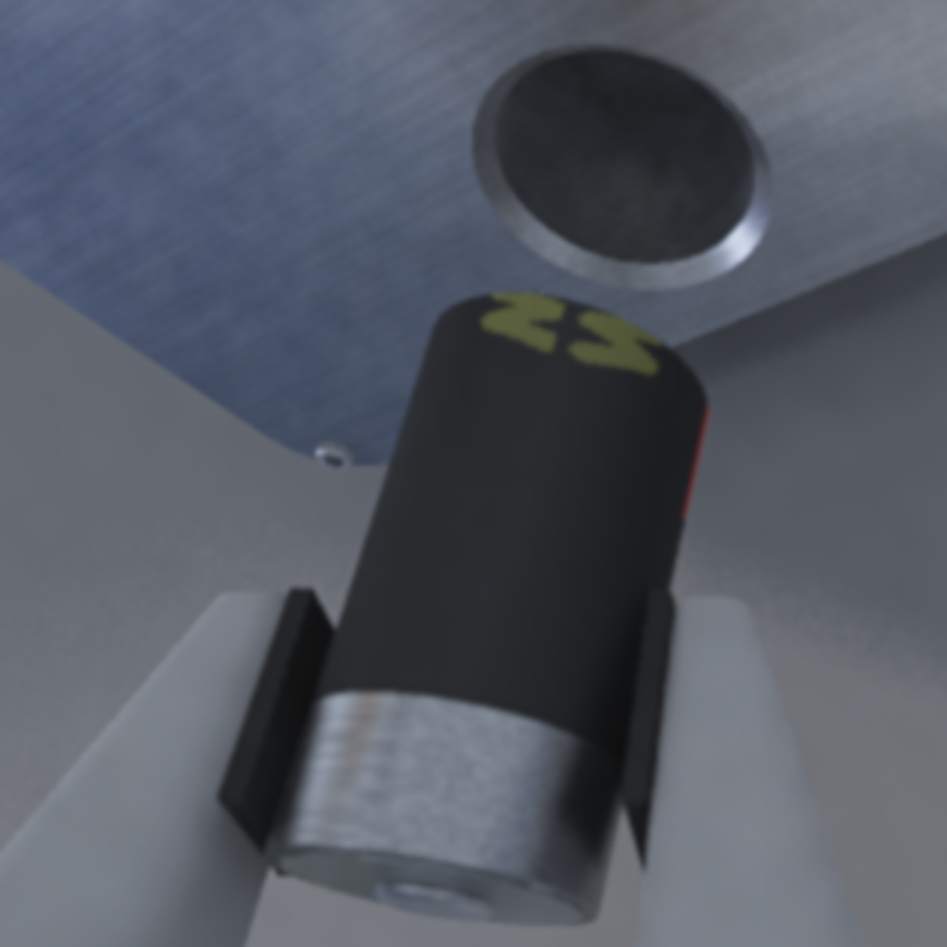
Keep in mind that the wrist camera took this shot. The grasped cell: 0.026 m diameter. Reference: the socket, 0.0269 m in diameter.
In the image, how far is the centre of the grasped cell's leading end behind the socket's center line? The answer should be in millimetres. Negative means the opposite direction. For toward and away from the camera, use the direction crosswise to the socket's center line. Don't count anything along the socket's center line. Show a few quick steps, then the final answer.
Tip at (573, 379), socket at (625, 179)
Gap along the axis ≈ 27.2 mm
Pushed straight in, it lands at (603, 183)
Its miss has a component of 9.3 px away from the viewer
Scale that way ≈ 7.56 px/mm
Offset = 9.3 / 7.56 = 1.2 mm
Answer: +1.2

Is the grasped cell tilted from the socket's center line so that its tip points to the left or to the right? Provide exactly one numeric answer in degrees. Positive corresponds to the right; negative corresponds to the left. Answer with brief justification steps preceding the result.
Tip at (573, 379)
50 mm back along its center line: (436, 893)
If it were straight, that would be at (498, 875)
The difference has a component of 62.2 px to the left
At about 13.44 px/mm, that's 62.2 / 13.44 = 4.6 mm
Its rear end leans asin(4.6 / 50) = 5° that way, so its tip points to the right
Answer: +5

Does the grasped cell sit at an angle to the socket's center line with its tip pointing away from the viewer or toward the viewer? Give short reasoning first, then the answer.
If it were straight, the grasped cell would be seen about 49° from end-on
It's seen about 59° from end-on
Its rear end leans 59 - 49 = 10° away from the viewer, so its tip points toward the viewer
Answer: toward

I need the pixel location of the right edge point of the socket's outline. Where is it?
(751, 211)

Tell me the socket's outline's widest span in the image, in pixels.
270 px

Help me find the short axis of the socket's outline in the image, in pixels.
202 px

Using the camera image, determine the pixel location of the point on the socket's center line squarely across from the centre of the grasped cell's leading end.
(598, 375)
